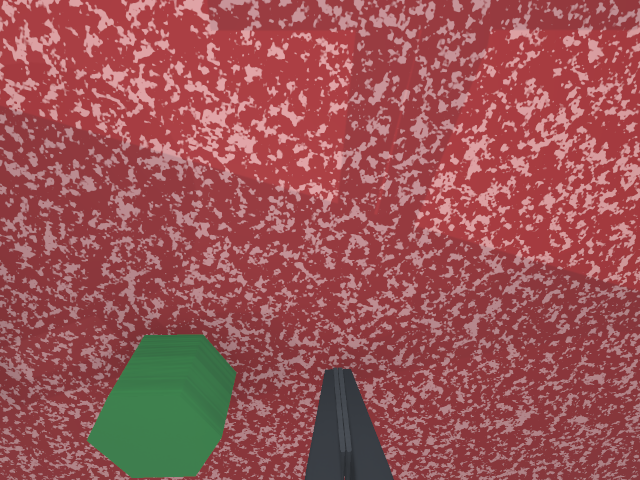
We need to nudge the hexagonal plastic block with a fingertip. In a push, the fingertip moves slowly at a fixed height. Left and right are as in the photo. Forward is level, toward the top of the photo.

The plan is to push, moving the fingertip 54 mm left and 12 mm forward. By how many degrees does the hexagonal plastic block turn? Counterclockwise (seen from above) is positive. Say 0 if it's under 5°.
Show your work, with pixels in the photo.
The push goes from (337, 381) to (195, 359).
In the photo, it goes mostly left.
The center of mass is at (169, 403). Projected to the push's height, it's at (176, 384).
The push's line passes above the center of mass.
Pushing left, above the center of mass, turns it counterclockwise.
Answer: 17
